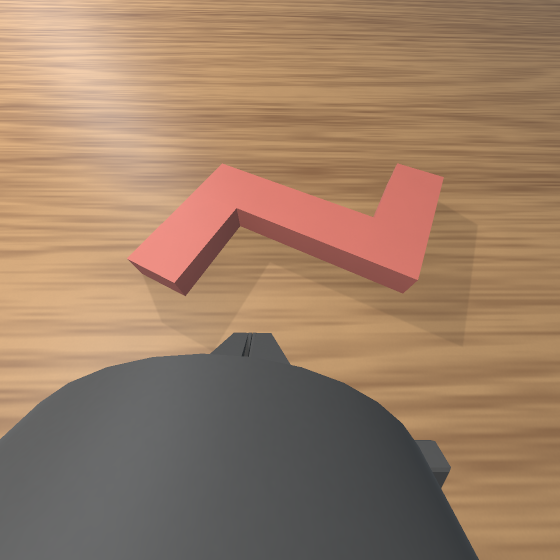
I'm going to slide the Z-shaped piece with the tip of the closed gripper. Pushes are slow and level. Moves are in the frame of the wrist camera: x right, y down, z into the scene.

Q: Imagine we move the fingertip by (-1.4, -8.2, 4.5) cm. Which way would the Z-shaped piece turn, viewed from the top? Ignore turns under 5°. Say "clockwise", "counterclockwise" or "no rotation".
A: clockwise

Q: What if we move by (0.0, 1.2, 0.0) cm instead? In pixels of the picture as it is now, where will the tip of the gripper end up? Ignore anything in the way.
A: (253, 369)

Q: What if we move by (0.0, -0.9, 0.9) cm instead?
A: (255, 314)

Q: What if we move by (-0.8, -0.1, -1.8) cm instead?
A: (223, 350)
